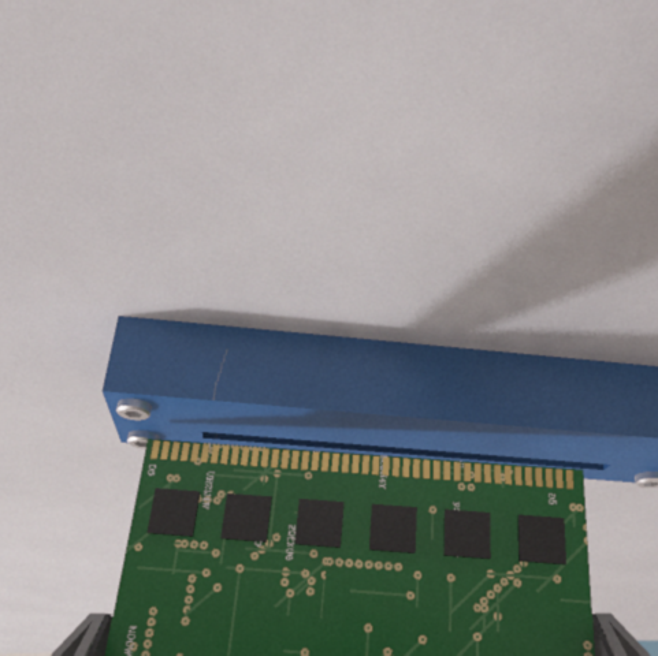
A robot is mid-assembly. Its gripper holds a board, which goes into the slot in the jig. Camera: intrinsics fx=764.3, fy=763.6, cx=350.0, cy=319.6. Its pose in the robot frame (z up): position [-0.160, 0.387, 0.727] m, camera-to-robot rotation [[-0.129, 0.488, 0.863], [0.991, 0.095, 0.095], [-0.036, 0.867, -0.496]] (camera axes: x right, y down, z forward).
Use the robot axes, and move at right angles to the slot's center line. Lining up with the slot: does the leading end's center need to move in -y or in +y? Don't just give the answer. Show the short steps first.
Move right ≈ 9.7 mm, along [-0.17, 0.99, 0.00]
Move away from the camera ≈ 12.3 mm, along [0.99, 0.17, 0.00]
y: 9.7 × 0.99 + 12.3 × 0.17 = 11.7 mm
Answer: +y

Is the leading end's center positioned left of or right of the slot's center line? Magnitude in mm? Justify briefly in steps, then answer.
Leading end at (363, 454), slot at (410, 451)
Gap along the axis ≈ 5.4 mm
Pushed straight in, it lands at (364, 429)
Its miss has a component of 46.2 px left
Scale that way ≈ 4.77 px/mm
Offset = 46.2 / 4.77 = 9.7 mm
Answer: 9.7 mm left

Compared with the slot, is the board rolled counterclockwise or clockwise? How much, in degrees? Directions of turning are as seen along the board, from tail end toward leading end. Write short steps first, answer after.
Across its leading end, its midline runs from (158, 440) to (571, 469)
Matched to the slot, that would run from (154, 432) to (563, 476)
So it's rolled about 7° counterclockwise
Answer: 7° counterclockwise

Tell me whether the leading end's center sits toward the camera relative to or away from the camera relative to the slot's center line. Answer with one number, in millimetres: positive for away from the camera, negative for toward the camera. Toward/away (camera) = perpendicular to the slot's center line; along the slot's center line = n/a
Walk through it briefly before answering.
Leading end at (363, 454), slot at (410, 451)
Gap along the axis ≈ 5.4 mm
Pushed straight in, it lands at (364, 429)
Its miss has a component of 21.0 px toward the camera
Scale that way ≈ 1.71 px/mm
Offset = 21.0 / 1.71 = 12.3 mm
Answer: -12.3

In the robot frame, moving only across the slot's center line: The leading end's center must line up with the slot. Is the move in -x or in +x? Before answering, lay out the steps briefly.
Move right ≈ 9.7 mm, along [-0.17, 0.99, 0.00]
Move away from the camera ≈ 12.3 mm, along [0.99, 0.17, 0.00]
x: 9.7 × -0.17 + 12.3 × 0.99 = 10.5 mm
Answer: +x

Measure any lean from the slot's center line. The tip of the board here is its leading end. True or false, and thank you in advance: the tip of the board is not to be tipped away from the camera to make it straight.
False

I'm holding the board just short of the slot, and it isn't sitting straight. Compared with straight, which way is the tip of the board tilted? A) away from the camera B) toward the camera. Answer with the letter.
B

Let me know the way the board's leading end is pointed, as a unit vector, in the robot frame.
[-0.07, 0.03, -1.00]

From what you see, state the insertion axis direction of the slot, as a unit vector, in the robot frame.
[0.00, 0.00, -1.00]

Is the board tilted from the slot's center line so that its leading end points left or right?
right

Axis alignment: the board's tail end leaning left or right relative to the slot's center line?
left
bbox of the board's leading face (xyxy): [157, 439, 572, 470]
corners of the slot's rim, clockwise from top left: (201, 431), (611, 464), (603, 470), (202, 438)
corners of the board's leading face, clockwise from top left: (157, 439), (572, 468), (570, 470), (159, 441)
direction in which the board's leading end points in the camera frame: [0.07, -0.90, 0.44]
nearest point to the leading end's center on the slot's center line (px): (410, 475)
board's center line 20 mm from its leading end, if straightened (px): (360, 557)
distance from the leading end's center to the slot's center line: 15.6 mm
